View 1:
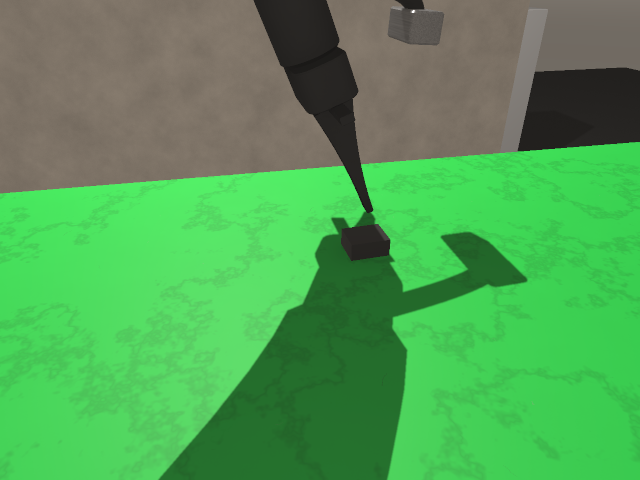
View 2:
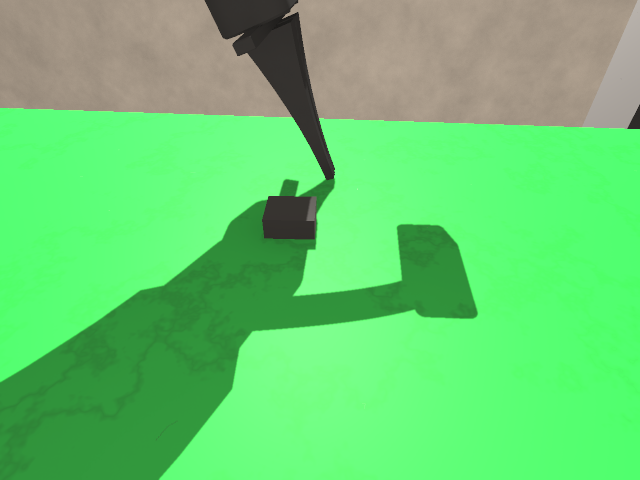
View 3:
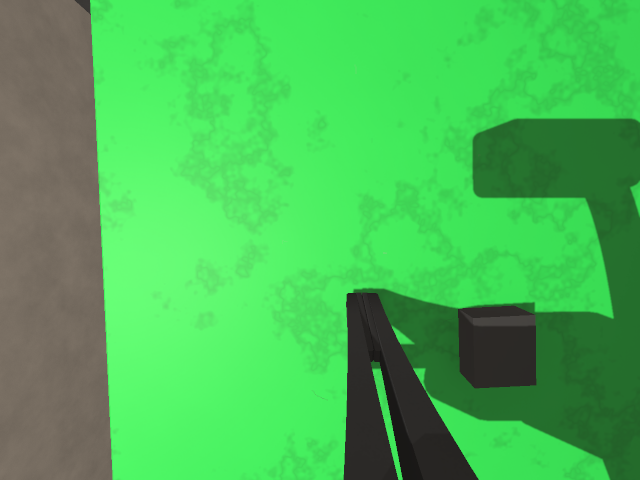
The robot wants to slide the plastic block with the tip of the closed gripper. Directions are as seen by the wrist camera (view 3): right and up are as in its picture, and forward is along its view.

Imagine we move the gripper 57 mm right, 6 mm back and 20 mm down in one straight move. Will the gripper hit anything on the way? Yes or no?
Yes

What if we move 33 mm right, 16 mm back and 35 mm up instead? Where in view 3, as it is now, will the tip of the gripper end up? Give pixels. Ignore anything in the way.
(448, 219)

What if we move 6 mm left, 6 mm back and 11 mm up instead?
(350, 274)

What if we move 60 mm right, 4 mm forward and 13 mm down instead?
(485, 323)
